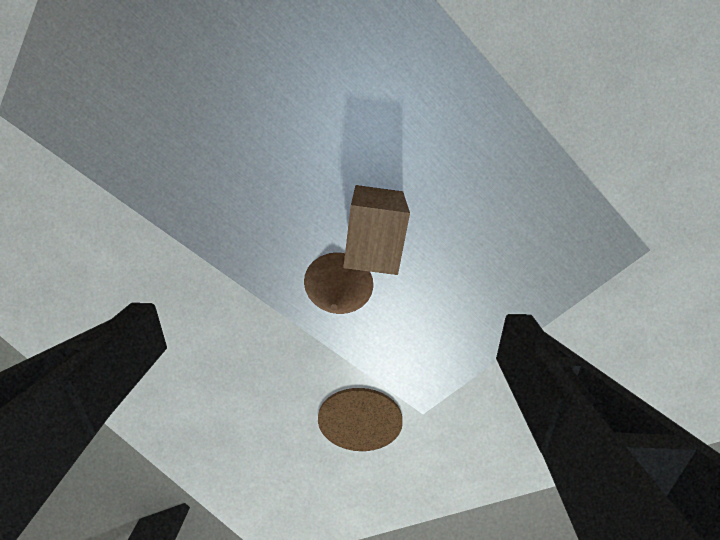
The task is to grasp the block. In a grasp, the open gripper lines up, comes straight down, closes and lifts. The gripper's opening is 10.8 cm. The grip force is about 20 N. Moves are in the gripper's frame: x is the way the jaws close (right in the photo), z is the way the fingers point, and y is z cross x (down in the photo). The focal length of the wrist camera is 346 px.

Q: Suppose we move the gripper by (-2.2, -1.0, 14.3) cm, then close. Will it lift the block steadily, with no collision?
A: No

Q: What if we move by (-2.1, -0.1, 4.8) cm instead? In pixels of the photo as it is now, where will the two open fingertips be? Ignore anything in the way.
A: (173, 261) and (415, 267)

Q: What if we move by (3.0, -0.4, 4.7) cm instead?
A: (285, 257) and (536, 264)

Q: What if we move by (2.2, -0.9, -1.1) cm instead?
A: (209, 326) and (600, 338)

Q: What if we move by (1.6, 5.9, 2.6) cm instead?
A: (256, 400) and (491, 409)

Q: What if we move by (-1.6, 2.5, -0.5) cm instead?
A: (126, 392) and (442, 404)

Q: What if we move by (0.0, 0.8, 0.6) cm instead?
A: (177, 334) and (490, 344)

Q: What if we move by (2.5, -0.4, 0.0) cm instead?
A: (235, 317) and (584, 328)

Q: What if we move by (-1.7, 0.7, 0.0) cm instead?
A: (117, 343) and (442, 354)
